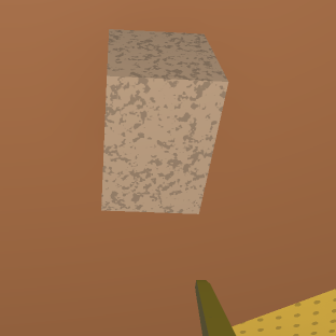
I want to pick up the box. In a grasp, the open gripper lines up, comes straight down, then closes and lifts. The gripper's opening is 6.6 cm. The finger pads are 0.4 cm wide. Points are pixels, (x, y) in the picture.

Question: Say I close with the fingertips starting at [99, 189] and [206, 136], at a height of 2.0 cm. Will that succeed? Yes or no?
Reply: No
